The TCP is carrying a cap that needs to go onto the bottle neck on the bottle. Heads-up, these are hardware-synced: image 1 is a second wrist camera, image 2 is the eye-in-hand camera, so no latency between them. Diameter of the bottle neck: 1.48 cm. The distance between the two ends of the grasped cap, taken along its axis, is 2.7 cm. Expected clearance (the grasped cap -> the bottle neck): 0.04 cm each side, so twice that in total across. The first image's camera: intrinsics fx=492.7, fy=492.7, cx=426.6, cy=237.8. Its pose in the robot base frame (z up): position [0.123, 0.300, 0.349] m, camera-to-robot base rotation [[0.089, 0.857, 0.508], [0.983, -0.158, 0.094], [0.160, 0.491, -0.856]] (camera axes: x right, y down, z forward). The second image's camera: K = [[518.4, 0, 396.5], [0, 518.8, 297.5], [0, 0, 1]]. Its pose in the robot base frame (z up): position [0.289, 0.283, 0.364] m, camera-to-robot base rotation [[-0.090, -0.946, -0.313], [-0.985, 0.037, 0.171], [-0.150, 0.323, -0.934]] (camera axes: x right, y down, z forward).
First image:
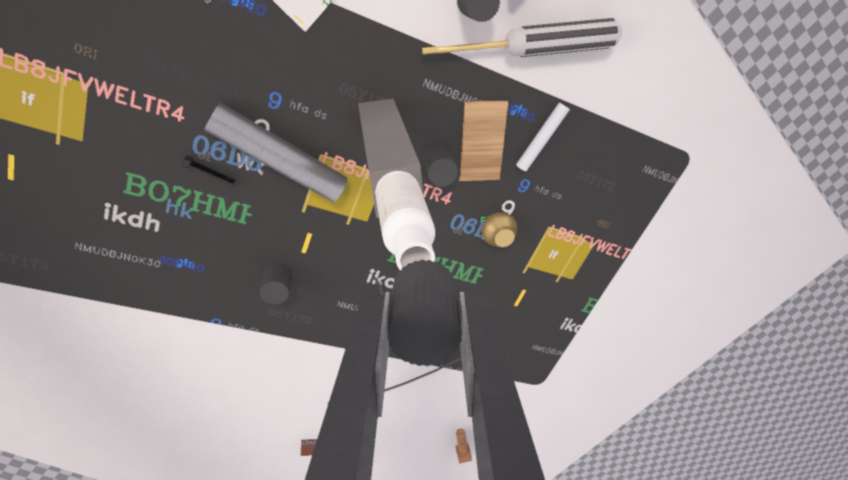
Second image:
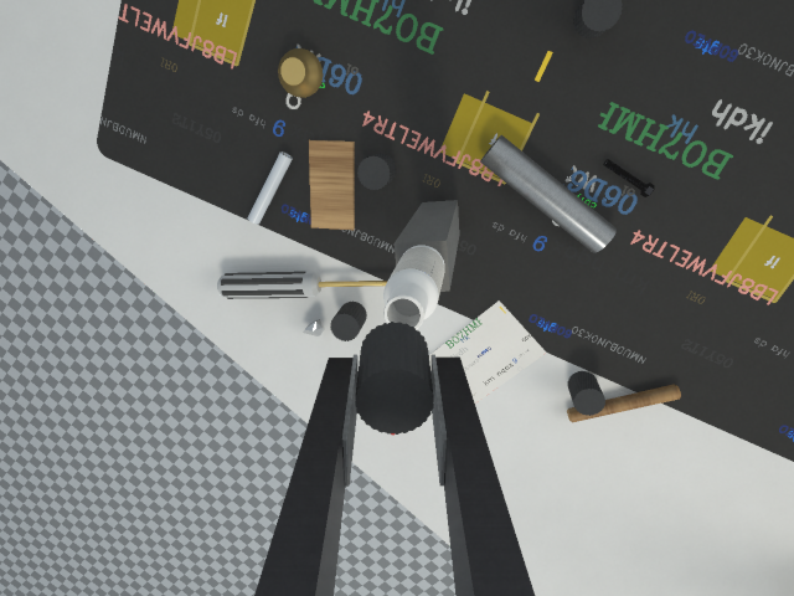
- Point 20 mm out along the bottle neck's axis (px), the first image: [424, 290]
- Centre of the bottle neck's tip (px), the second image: [403, 314]
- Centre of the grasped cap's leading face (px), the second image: [394, 351]
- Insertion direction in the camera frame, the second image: [0.15, -0.32, 0.93]

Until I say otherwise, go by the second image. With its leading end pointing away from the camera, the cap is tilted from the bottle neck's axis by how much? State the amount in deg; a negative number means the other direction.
-2

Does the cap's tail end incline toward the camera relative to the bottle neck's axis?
No
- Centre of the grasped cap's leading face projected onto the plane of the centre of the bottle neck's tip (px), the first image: [414, 251]
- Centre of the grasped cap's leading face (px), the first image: [424, 288]
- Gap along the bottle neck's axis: 2.38 cm
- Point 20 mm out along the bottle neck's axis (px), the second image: [395, 336]
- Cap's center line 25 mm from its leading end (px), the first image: [424, 331]
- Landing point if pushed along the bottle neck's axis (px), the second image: [404, 324]
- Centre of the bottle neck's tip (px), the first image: [415, 259]

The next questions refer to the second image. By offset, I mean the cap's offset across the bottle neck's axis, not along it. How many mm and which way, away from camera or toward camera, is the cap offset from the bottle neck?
3.3 mm away from the camera.
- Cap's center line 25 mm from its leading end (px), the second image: [394, 397]

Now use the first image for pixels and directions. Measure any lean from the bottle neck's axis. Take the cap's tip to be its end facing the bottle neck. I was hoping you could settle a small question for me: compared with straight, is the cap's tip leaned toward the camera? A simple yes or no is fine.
No
